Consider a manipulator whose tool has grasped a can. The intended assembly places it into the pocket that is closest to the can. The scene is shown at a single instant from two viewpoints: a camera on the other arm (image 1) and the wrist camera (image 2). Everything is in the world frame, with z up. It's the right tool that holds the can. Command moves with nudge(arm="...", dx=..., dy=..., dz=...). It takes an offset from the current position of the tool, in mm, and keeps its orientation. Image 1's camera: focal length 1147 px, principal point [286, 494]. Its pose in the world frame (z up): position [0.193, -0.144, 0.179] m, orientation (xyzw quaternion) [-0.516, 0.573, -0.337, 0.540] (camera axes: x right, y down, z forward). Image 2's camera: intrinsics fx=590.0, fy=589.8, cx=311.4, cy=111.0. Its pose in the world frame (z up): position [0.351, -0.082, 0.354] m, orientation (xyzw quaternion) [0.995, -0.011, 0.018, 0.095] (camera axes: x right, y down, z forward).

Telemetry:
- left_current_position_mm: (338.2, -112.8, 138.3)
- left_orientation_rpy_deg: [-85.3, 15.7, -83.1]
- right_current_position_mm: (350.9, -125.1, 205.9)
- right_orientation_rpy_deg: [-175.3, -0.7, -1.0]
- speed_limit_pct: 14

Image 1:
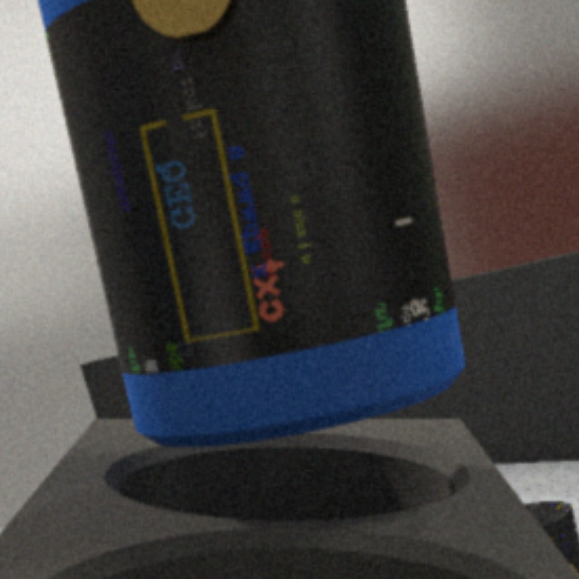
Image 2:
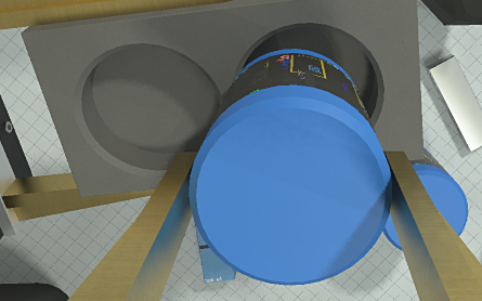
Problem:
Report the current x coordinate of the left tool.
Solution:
338.2 mm

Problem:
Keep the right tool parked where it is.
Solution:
nudge(arm="right", dx=0.0, dy=0.0, dz=0.0)
